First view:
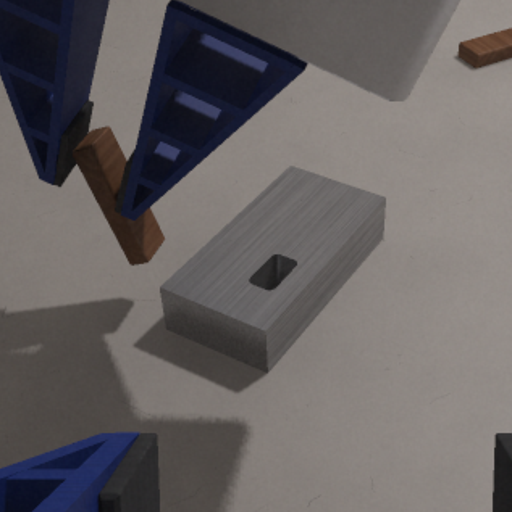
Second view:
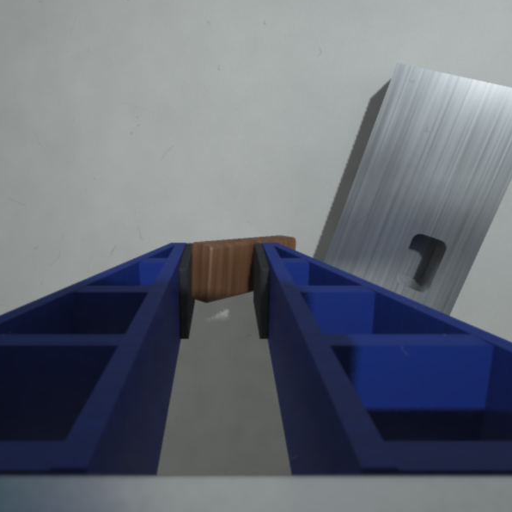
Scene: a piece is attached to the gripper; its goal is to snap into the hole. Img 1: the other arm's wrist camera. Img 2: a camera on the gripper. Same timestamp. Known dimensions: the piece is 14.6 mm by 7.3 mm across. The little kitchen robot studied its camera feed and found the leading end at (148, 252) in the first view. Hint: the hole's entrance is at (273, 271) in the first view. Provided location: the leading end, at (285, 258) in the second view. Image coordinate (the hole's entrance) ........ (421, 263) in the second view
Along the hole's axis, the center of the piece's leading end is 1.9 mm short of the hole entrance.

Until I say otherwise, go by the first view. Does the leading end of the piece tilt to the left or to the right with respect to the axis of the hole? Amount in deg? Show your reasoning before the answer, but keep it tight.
Leading end at (148, 252)
30 mm back along its center line: (105, 168)
If it were straight, that would be at (135, 172)
The difference has a component of 31.1 px to the left
At about 3.46 px/mm, that's 31.1 / 3.46 = 9.0 mm
Its back end leans asin(9.0 / 30) = 17° that way, so its leading end points to the right
Answer: right, 17°
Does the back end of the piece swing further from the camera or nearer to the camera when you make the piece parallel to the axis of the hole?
nearer
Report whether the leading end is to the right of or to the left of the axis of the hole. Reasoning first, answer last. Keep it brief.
Leading end at (148, 252), hole at (273, 271)
Gap along the axis ≈ 1.9 mm
Pushed straight in, it lands at (149, 256)
Its miss has a component of 122.1 px to the left
Scale that way ≈ 3.21 px/mm
Offset = 122.1 / 3.21 = 38.0 mm
Answer: left
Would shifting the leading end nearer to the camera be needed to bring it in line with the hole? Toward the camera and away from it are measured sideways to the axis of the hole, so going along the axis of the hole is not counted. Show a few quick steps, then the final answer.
The first view: leading end at (148, 252), hole at (273, 271)
The second view: leading end at (285, 258), hole at (421, 263)
Let g be the gap along the axis, d the offset away from the first view's camera, and s the offset to the right in the first view
s ≈ -38.0 mm
In the first view it looks 7.6 mm out along the axis: 0.76 g + 0.64 d + 0.06 s = 7.6
In the second view it looks -15.7 mm out along the axis: 0.25 g - 0.96 d + 0.1 s = -15.7
Solving: g = 2.1 mm, d = 12.9 mm
Answer: yes
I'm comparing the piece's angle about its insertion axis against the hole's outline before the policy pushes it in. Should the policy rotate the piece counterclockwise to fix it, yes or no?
No.
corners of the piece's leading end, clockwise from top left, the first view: (147, 241), (166, 238), (149, 263), (129, 266)
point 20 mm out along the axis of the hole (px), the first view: (271, 220)
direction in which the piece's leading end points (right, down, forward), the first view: [0.32, 0.78, 0.53]
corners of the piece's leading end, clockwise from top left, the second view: (277, 234), (296, 237), (293, 282), (275, 278)
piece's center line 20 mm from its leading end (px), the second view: (248, 264)
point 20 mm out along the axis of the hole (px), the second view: (430, 282)
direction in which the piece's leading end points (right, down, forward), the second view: [0.66, 0.02, 0.75]
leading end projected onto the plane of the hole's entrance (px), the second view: (286, 256)
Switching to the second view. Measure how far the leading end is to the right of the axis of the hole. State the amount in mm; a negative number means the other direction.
-40.1
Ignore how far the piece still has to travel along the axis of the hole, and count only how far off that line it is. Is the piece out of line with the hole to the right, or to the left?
left
